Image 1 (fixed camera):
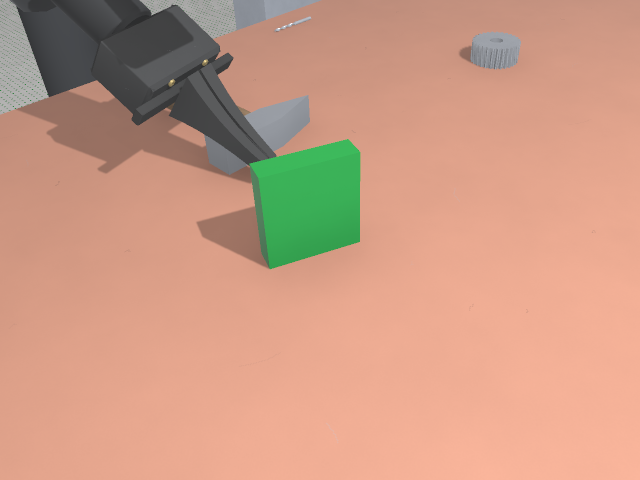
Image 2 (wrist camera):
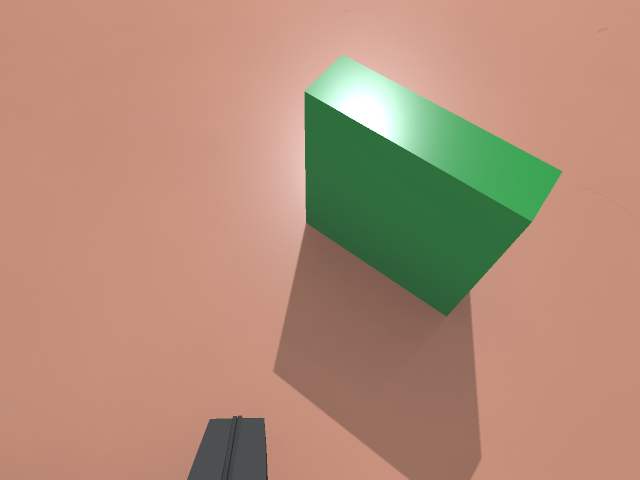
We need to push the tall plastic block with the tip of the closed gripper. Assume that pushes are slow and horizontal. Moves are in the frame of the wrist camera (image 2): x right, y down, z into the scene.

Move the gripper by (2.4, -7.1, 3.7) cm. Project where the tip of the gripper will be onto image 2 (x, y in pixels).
(330, 173)

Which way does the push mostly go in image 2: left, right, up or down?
up

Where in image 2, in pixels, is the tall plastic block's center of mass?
(401, 203)

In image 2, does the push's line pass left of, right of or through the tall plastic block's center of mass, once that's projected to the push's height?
Left of it

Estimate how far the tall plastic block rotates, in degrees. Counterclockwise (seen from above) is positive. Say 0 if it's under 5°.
-28
